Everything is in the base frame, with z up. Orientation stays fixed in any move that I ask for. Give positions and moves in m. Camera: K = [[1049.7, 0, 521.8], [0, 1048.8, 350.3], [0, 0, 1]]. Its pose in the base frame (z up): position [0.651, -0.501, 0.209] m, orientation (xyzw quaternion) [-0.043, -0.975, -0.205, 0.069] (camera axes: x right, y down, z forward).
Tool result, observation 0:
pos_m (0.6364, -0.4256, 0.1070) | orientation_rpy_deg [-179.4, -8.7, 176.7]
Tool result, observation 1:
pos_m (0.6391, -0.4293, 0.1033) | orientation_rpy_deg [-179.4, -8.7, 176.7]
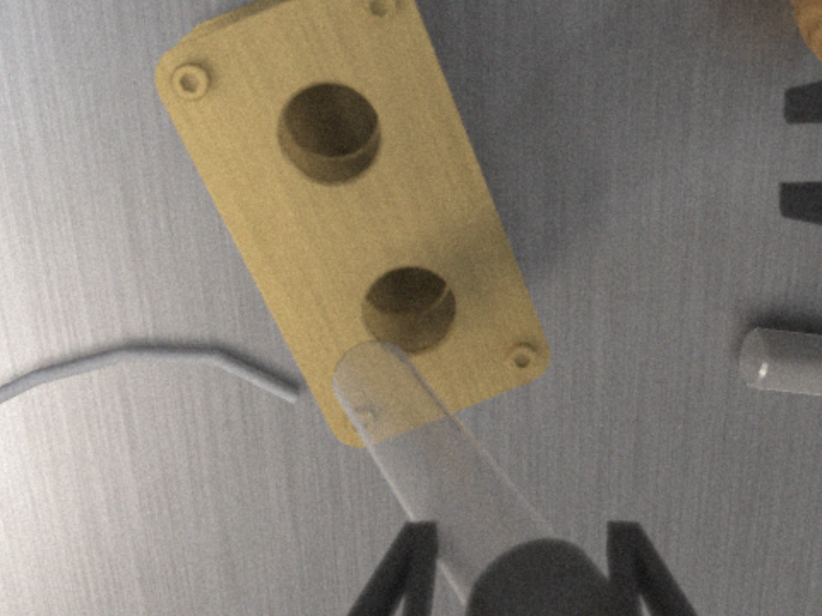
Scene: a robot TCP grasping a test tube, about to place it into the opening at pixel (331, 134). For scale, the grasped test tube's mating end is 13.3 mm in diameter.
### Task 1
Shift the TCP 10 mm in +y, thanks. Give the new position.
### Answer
(0.6391, -0.4193, 0.1033)
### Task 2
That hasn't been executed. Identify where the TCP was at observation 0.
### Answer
(0.6364, -0.4256, 0.1070)
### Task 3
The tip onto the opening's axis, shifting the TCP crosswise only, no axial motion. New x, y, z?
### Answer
(0.6408, -0.4671, 0.1033)
